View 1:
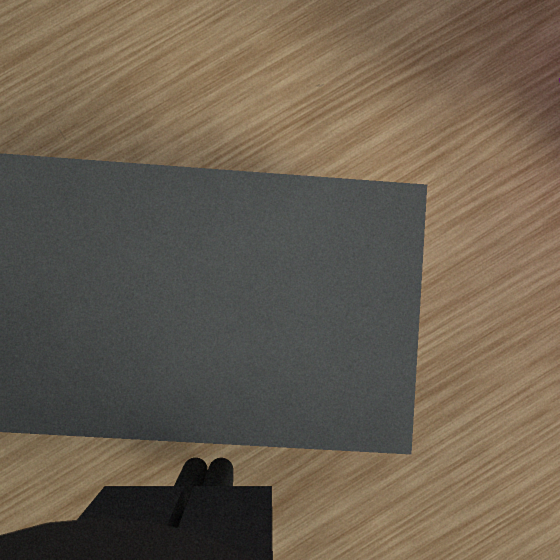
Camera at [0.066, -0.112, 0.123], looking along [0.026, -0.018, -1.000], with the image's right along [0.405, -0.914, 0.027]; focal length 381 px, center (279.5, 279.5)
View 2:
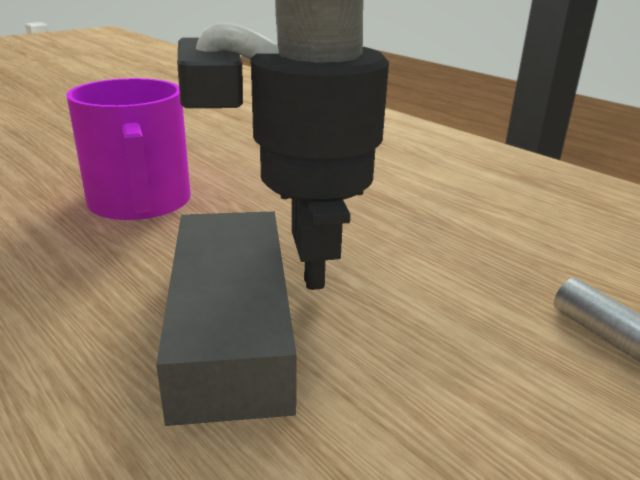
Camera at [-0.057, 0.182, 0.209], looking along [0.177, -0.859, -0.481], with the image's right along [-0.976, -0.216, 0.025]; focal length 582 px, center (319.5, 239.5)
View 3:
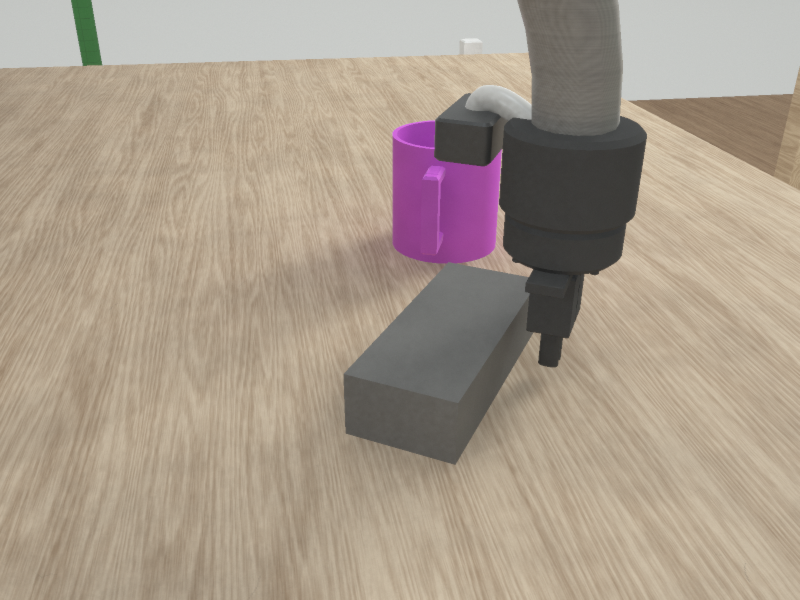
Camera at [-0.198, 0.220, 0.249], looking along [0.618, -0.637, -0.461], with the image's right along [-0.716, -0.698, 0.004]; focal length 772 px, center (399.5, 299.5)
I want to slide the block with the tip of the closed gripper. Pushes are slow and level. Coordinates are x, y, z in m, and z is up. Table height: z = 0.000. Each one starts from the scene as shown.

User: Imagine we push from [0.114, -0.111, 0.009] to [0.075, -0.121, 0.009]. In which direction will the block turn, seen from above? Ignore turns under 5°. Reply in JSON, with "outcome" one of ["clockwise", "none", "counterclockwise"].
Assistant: {"outcome": "clockwise"}

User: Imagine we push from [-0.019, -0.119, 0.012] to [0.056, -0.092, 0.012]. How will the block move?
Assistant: It slides, and turns counterclockwise by about 15° (seen from above).

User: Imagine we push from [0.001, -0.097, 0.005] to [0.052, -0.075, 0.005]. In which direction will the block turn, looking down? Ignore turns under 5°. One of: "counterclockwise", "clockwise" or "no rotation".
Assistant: no rotation

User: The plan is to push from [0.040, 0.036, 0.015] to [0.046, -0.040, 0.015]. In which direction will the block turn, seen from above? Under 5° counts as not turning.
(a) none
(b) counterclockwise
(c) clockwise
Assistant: a

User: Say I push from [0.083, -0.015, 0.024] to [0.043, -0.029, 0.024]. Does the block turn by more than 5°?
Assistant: Yes

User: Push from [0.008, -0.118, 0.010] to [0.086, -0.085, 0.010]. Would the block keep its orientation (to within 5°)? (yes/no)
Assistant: no

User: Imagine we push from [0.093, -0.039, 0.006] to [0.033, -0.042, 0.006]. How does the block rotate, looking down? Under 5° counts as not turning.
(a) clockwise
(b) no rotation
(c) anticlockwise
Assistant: c

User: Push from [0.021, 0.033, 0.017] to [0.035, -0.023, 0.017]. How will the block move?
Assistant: It slides along with almost no turn.

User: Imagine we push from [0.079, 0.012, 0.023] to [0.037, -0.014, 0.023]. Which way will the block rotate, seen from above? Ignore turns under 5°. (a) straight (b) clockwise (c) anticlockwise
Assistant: c

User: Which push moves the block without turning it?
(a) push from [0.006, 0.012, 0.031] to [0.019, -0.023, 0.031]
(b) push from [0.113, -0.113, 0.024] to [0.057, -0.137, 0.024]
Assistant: (a)
